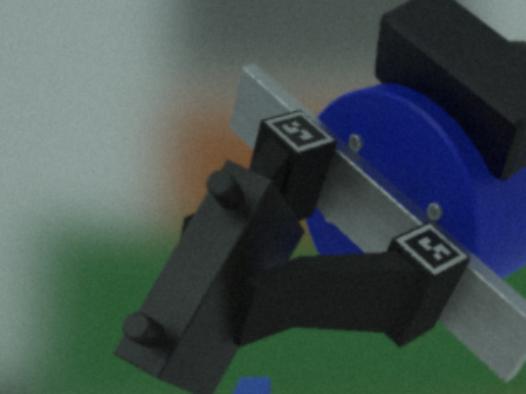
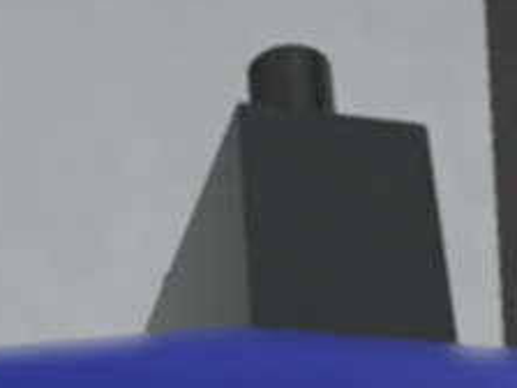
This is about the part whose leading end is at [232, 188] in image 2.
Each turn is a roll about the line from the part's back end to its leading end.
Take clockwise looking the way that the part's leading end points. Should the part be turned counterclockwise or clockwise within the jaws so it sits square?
counterclockwise
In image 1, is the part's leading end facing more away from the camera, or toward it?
toward
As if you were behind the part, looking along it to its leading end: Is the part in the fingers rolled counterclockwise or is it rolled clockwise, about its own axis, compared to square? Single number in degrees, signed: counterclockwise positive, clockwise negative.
-16.7
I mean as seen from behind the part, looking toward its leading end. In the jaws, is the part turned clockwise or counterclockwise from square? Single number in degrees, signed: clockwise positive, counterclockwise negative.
+16.7
